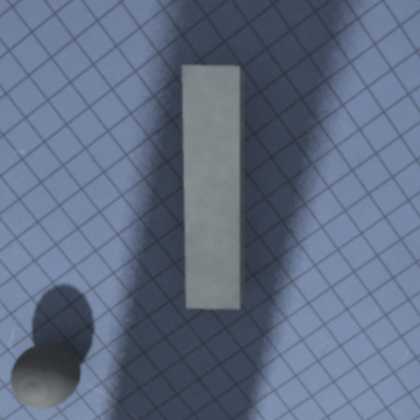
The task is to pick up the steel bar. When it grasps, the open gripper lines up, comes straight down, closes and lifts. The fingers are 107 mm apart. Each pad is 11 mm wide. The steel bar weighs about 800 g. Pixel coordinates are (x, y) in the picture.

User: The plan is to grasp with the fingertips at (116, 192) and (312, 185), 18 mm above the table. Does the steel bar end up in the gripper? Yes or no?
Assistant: Yes
